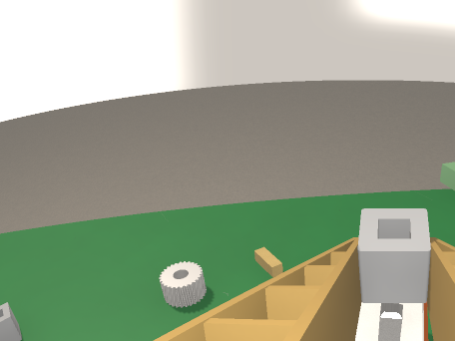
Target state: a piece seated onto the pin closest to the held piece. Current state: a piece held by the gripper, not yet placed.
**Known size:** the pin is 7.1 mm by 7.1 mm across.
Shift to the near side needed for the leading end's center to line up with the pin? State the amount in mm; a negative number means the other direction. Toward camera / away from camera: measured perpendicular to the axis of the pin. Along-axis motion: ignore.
3.0

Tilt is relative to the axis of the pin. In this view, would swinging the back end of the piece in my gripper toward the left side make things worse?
Yes

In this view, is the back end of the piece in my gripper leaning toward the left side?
Yes

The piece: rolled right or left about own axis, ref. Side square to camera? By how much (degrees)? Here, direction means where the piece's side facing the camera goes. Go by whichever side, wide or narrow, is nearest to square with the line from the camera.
0°

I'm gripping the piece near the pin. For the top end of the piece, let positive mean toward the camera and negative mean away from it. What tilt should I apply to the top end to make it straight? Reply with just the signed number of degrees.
-8

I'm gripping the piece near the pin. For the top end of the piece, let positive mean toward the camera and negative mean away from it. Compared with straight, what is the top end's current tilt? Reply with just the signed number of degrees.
8

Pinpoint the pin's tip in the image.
[391, 307]

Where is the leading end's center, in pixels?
[394, 280]

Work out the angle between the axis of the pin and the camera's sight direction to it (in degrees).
50°

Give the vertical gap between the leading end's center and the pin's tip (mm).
8.5 mm

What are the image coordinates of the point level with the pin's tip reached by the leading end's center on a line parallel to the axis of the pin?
[392, 301]

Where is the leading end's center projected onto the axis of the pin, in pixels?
[393, 286]

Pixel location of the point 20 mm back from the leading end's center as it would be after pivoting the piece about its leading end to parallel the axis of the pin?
[399, 225]

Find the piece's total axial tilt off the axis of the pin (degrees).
9°
